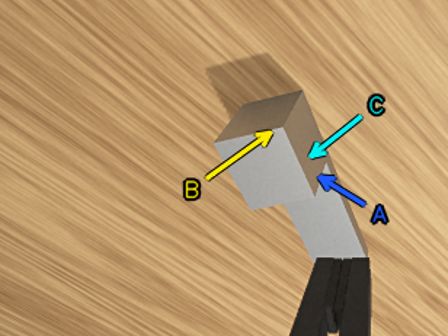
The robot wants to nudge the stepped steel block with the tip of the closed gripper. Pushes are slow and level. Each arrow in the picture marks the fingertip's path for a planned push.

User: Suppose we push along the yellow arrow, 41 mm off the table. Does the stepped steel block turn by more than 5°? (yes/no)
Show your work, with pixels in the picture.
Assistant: The push goes from (207, 177) to (270, 132).
In the picture, it goes mostly right.
The center of mass is at (293, 171). Projected to the push's height, it's at (283, 195).
The push's line passes above the center of mass.
Pushing right, above the center of mass, turns it clockwise.
Answer: yes
